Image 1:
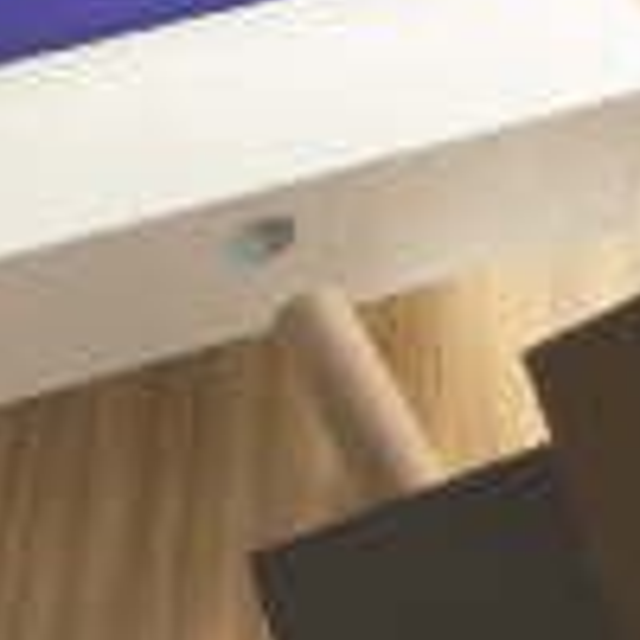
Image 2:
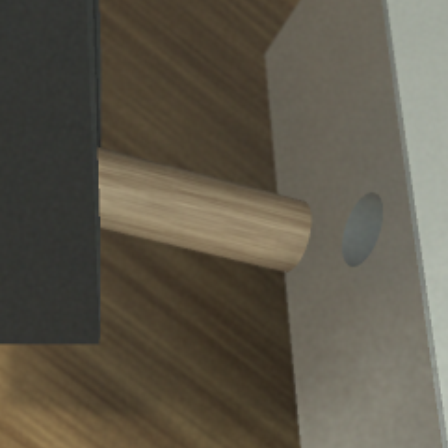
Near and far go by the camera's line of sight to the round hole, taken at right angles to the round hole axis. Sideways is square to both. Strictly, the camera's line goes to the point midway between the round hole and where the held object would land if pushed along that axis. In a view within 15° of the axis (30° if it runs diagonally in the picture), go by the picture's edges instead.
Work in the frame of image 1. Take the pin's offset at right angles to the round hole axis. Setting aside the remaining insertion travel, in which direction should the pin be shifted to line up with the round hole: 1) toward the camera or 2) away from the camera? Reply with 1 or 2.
1

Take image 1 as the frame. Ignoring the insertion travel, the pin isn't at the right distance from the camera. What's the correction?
Bring it closer to the camera.

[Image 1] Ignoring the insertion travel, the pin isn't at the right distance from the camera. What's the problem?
It's too far from the camera.

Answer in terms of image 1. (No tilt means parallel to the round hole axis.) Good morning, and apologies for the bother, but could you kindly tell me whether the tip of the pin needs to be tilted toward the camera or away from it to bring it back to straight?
Away

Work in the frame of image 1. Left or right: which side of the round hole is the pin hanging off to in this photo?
right
